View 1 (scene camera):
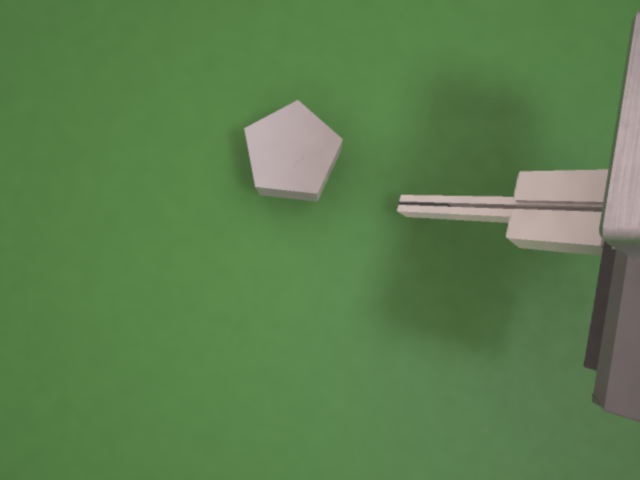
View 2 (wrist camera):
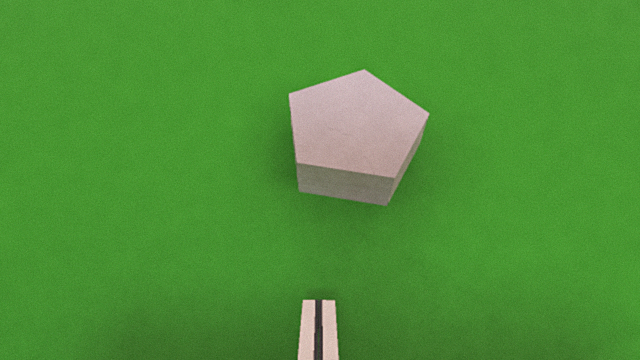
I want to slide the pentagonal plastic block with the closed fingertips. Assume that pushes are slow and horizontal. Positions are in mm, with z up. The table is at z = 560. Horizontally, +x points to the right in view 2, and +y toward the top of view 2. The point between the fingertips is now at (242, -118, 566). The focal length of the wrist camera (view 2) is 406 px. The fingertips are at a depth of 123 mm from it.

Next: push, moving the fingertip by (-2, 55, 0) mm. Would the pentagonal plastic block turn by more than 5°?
Yes
